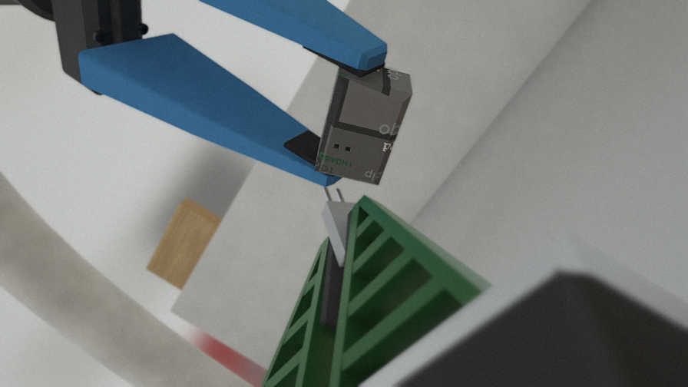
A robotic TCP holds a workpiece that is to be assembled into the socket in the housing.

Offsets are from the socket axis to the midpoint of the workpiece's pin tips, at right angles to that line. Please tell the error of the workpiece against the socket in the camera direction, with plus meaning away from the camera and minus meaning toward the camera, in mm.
+2.6 mm
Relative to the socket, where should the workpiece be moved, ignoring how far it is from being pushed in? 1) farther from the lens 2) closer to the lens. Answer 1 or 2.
2
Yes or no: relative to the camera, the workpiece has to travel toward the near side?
Yes
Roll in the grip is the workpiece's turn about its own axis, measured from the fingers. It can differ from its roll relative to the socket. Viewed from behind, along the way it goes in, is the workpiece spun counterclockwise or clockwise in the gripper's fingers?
counterclockwise
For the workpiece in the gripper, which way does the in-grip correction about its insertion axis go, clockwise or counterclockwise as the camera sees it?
clockwise
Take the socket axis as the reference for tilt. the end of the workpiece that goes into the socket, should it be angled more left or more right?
right
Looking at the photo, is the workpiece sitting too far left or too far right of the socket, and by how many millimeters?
Too far left, 1.9 mm
